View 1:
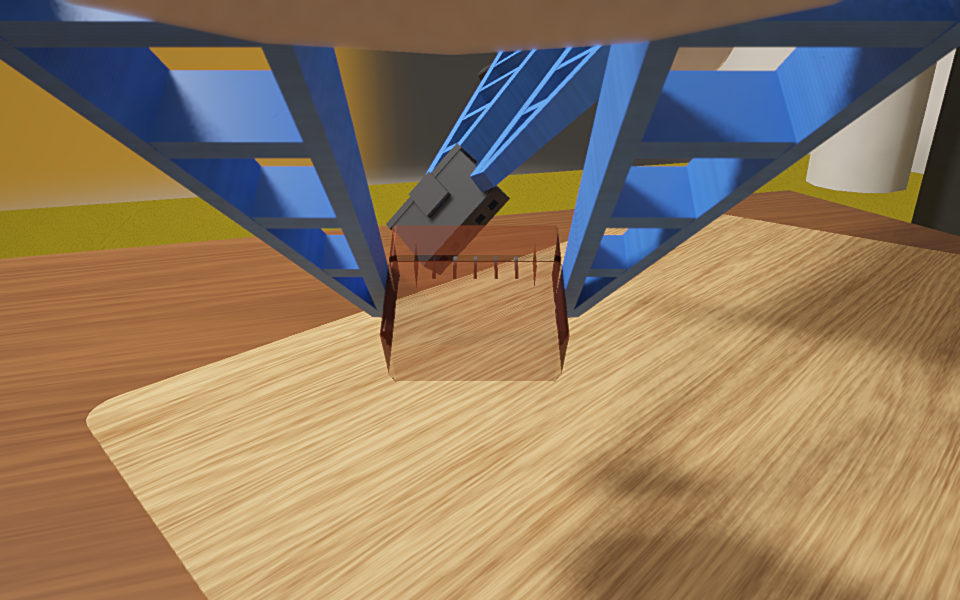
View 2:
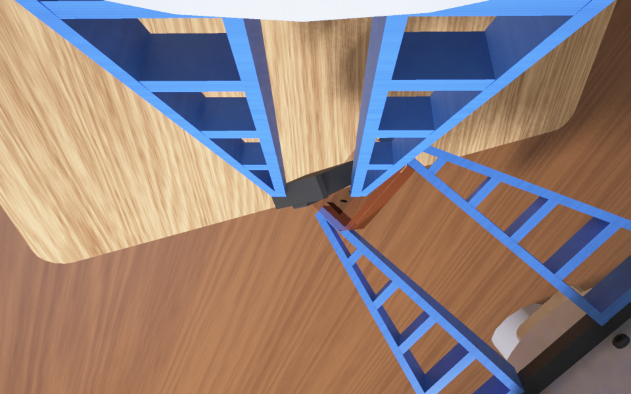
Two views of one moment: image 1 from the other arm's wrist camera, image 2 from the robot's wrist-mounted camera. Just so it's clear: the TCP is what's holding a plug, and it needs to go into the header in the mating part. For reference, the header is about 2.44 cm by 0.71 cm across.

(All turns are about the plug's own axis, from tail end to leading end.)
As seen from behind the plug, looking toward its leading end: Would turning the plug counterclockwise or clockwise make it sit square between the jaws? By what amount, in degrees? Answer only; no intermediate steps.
Clockwise, 29°

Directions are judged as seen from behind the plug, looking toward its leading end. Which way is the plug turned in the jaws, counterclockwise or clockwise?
Counterclockwise
